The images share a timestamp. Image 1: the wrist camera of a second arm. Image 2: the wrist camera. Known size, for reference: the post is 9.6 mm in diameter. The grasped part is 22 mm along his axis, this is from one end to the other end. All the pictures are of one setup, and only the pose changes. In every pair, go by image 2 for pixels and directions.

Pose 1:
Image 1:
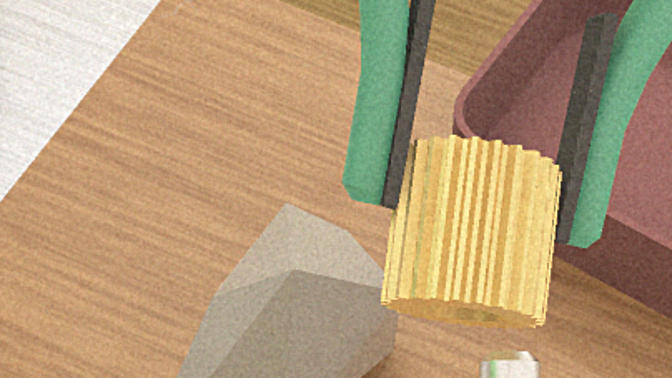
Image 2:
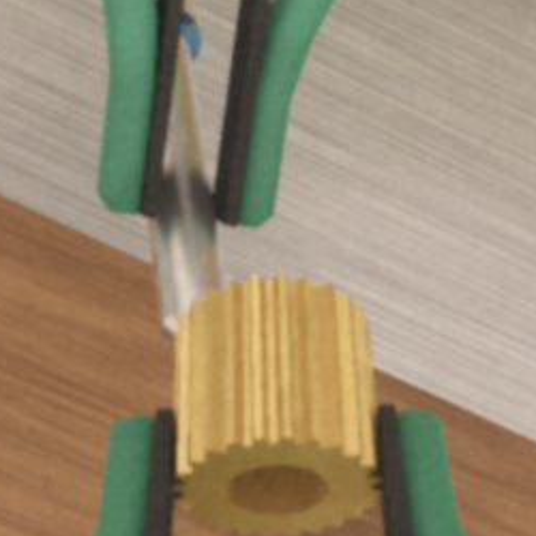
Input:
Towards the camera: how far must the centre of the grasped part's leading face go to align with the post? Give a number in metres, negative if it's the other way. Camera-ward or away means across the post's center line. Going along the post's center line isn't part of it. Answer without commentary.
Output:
-0.0053

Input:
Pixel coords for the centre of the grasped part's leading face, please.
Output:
(272, 333)

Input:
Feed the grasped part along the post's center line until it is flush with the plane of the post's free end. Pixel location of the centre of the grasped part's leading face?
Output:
(267, 302)

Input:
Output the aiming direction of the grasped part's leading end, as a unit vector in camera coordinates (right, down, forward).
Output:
[-0.02, -0.83, 0.55]

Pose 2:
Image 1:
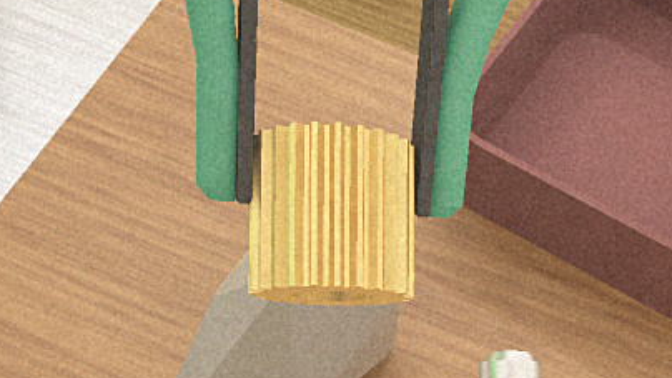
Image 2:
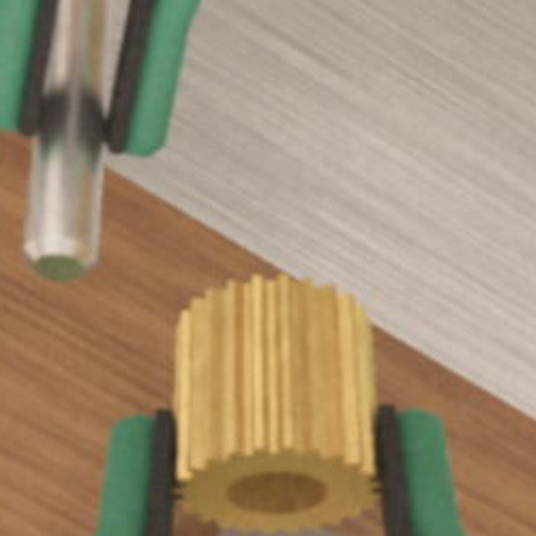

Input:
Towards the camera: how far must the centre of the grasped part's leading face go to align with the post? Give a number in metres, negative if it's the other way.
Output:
0.0002

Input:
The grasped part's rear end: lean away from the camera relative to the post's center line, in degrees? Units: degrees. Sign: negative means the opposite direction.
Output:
0

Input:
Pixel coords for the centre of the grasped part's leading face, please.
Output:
(273, 329)

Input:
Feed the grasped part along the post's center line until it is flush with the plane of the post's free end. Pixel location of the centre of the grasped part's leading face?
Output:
(272, 276)

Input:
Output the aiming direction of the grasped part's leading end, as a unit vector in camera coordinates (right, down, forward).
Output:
[-0.01, -0.87, 0.49]

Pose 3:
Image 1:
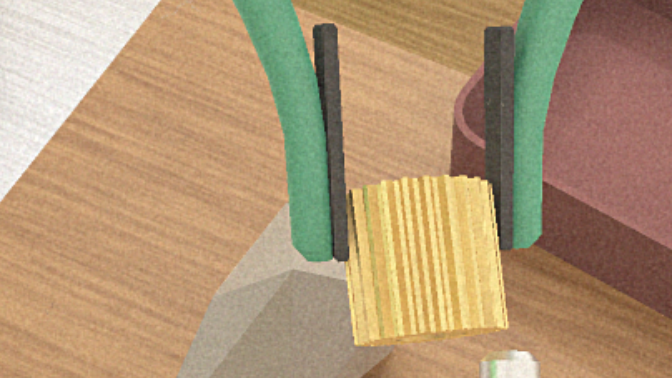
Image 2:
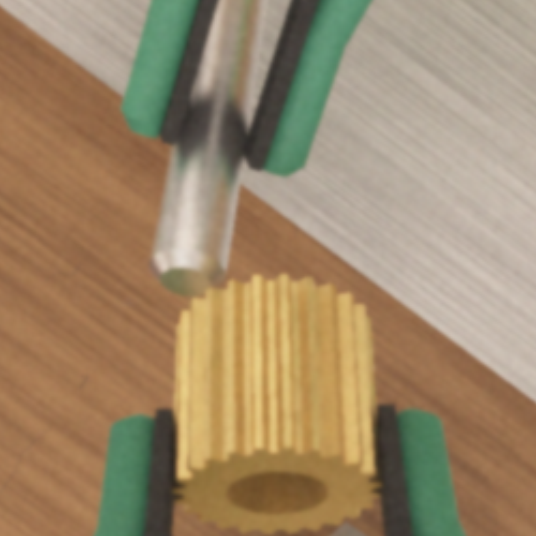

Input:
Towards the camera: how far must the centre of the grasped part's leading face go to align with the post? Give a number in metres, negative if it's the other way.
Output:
0.0038

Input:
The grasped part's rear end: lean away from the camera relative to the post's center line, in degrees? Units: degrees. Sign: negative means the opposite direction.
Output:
-1

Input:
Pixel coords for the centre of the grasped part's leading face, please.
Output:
(273, 329)

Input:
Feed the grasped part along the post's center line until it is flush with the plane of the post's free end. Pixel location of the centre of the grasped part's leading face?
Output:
(276, 312)

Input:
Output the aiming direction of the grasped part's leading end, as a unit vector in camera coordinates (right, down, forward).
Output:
[-0.01, -0.87, 0.49]
